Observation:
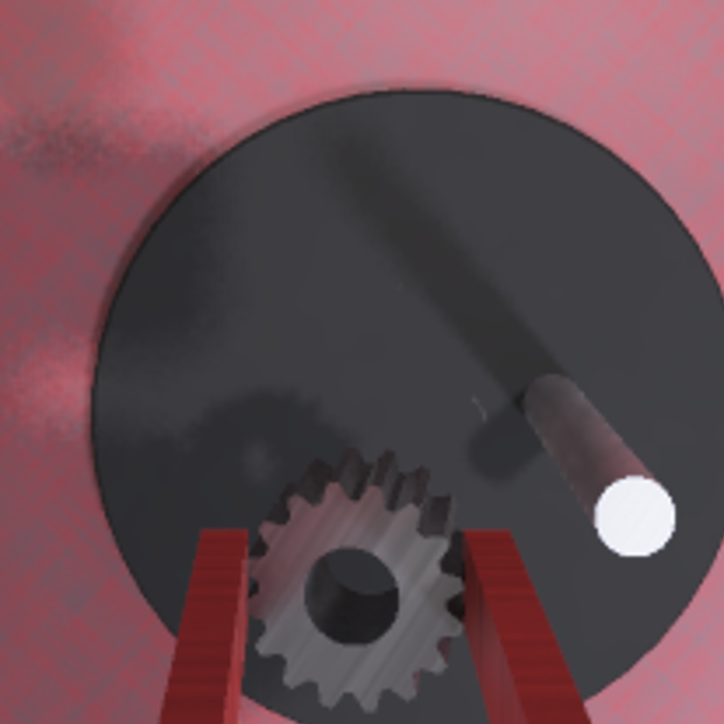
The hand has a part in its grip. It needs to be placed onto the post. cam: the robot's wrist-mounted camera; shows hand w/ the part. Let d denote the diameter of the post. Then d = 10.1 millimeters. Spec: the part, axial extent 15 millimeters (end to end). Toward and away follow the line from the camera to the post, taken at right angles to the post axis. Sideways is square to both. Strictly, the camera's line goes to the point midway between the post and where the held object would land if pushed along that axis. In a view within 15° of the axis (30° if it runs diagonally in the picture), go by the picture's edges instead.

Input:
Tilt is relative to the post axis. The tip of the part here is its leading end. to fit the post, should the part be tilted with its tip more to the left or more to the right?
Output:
left
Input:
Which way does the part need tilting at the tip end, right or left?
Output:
Left
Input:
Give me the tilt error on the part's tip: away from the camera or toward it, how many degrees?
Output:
Away from the camera, 5.7°
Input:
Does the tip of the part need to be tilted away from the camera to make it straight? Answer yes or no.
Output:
no
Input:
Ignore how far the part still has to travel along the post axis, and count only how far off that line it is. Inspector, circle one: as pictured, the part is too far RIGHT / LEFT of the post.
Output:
Left
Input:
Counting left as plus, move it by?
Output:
-32 mm
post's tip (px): (635, 517)
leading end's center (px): (368, 550)
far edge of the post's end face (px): (651, 553)
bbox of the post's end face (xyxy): [595, 477, 674, 556]
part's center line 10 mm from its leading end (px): (357, 580)
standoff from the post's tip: 11 mm
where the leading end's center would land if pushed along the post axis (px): (364, 518)
